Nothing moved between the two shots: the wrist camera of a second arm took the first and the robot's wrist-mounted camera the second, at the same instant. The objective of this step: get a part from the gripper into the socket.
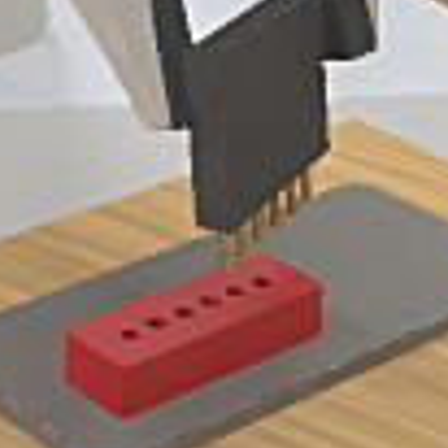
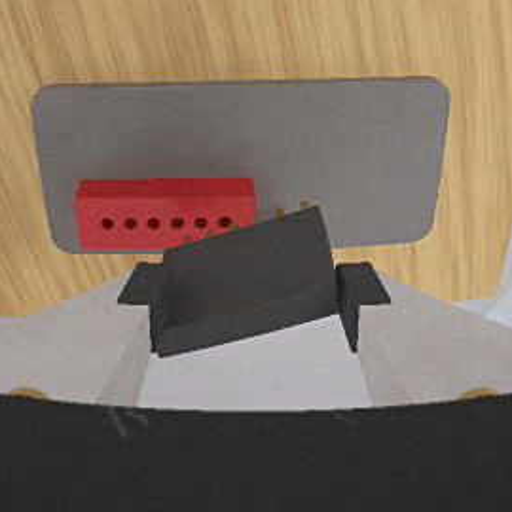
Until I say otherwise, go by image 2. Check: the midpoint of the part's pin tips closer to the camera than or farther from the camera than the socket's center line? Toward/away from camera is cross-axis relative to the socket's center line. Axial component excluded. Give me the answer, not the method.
closer
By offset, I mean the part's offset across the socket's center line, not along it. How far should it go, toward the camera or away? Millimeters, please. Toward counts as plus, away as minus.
-4 mm
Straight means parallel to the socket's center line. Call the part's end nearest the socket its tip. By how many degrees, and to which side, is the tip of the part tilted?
4° to the right
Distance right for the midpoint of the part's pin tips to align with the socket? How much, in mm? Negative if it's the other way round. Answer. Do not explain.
-17
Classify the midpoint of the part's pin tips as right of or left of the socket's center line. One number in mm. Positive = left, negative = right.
-17
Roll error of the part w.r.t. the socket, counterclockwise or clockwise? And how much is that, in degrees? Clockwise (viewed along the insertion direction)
counterclockwise, 19 degrees
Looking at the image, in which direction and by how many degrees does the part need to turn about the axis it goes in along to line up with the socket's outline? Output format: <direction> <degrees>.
clockwise 19
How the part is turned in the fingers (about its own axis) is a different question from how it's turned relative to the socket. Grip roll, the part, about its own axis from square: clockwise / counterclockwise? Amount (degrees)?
counterclockwise, 19 degrees
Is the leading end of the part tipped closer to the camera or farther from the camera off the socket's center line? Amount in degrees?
farther, 5 degrees
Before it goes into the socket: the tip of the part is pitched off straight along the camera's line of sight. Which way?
Away from the lens
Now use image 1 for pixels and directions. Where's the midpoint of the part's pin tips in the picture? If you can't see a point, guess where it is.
(268, 233)
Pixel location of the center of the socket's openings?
(198, 306)
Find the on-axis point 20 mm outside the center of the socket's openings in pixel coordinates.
(202, 178)
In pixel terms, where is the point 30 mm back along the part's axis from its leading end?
(255, 45)
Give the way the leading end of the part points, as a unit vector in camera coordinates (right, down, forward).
[0.07, 0.97, 0.23]
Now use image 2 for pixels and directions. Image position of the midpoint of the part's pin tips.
(245, 222)
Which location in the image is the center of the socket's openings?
(165, 224)
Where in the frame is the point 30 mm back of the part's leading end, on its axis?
(243, 309)
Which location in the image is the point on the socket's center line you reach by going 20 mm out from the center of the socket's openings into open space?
(160, 282)
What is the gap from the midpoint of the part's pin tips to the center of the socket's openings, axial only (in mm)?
5 mm
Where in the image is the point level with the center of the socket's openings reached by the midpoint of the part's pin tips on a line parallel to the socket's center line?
(244, 209)
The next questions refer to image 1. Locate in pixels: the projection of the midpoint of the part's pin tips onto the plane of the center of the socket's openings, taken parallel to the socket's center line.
(266, 264)
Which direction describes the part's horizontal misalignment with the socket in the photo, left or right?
Right
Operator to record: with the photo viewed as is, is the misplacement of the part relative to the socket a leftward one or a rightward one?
Rightward
